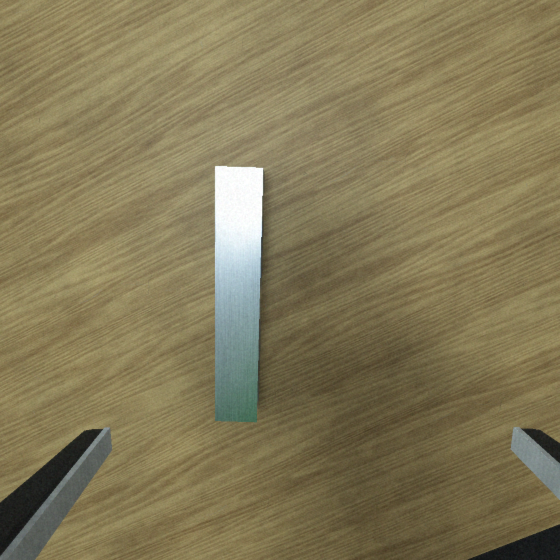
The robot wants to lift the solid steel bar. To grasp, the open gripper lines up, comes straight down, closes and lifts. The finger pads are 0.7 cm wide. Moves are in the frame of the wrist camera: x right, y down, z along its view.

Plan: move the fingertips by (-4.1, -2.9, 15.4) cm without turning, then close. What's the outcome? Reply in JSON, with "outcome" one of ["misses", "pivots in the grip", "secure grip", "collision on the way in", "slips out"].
{"outcome": "secure grip"}
